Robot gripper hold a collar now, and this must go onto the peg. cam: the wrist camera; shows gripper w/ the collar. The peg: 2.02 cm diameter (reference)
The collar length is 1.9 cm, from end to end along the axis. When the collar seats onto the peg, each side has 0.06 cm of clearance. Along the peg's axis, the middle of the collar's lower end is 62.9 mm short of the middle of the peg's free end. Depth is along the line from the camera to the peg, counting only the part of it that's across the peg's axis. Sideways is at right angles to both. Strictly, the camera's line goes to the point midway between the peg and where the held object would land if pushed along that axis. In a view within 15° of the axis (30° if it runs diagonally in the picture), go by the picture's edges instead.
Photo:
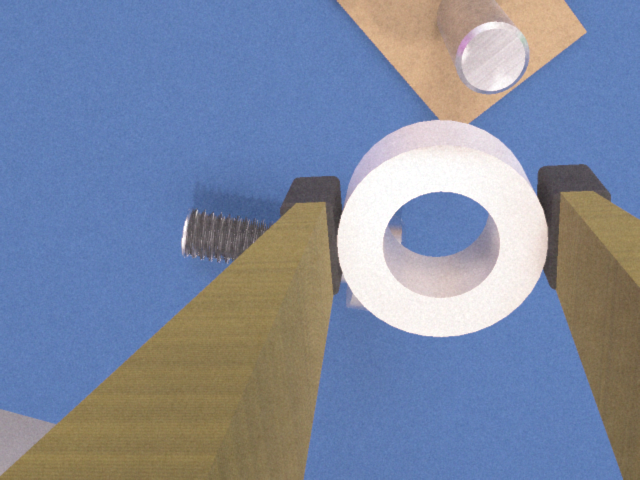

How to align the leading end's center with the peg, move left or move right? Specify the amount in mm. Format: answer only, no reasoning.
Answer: 24.4 mm right
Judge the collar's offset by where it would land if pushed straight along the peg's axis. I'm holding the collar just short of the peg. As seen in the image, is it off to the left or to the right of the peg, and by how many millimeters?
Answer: To the left, 24.4 mm
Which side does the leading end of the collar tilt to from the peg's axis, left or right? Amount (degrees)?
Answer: 1 degree right
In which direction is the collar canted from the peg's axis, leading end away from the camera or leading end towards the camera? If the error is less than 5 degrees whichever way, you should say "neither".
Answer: Away
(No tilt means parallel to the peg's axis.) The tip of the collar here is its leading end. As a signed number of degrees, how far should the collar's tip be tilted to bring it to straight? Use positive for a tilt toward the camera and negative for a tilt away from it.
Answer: +8°
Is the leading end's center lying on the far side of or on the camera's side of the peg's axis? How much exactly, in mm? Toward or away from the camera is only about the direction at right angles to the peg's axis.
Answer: 4.4 mm to the far side
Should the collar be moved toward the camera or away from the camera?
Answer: toward the camera
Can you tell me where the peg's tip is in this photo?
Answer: (493, 60)
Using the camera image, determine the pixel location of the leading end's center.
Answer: (436, 210)
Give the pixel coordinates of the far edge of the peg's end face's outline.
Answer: (503, 88)
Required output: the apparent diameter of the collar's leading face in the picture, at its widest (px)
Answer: 185
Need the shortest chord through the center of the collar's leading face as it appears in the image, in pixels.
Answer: 171
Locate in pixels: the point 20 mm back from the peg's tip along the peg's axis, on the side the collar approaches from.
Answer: (506, 82)
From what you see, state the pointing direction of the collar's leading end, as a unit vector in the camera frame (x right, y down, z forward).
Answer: [0.11, -0.39, 0.92]
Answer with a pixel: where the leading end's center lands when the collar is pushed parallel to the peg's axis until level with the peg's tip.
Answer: (415, 109)
